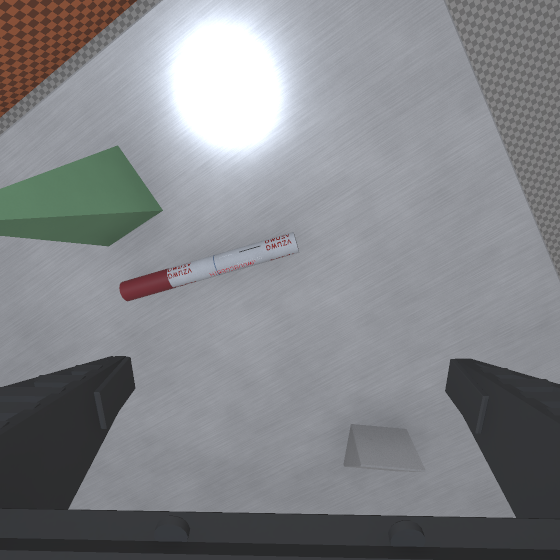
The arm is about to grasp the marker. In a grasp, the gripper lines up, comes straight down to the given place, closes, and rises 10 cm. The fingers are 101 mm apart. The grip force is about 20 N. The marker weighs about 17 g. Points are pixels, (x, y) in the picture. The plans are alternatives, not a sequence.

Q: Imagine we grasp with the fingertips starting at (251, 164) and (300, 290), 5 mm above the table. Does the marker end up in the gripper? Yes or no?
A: Yes

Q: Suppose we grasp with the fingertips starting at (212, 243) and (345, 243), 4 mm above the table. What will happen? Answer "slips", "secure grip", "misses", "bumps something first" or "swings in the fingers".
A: slips

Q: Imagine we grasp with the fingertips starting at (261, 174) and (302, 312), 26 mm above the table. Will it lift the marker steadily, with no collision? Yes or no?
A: No

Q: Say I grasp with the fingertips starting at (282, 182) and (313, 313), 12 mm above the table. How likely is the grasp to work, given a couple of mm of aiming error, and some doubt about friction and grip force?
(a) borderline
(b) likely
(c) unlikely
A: a
